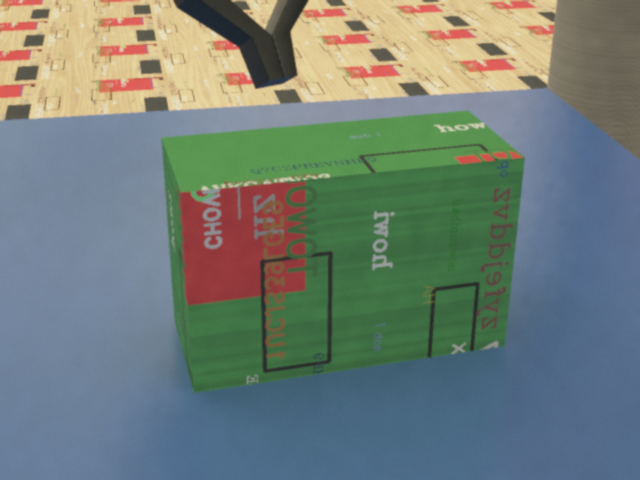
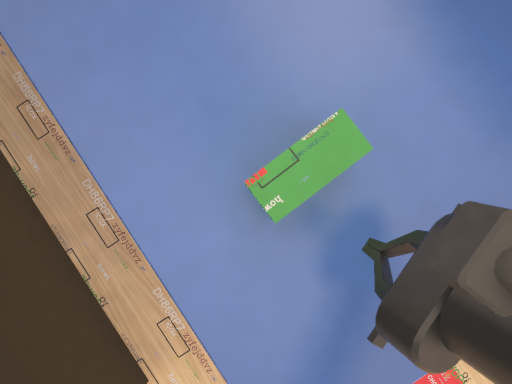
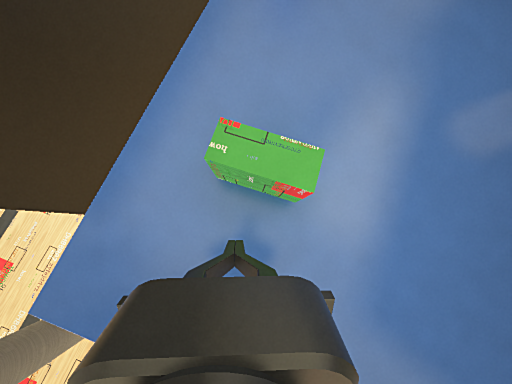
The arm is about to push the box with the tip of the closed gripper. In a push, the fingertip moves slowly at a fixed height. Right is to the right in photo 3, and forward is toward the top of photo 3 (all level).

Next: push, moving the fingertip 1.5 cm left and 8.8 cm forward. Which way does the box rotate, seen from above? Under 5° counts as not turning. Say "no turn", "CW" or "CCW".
CW

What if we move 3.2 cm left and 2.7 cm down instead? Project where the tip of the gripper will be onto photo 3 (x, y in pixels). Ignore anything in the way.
(202, 243)

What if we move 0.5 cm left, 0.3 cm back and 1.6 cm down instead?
(230, 247)

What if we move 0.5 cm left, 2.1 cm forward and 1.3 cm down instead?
(231, 219)

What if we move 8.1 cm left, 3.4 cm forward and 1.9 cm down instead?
(146, 204)

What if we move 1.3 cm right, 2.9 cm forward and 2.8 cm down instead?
(252, 211)

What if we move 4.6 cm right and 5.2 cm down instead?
(282, 241)

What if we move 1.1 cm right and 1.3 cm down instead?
(249, 244)

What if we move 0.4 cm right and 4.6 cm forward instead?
(241, 188)
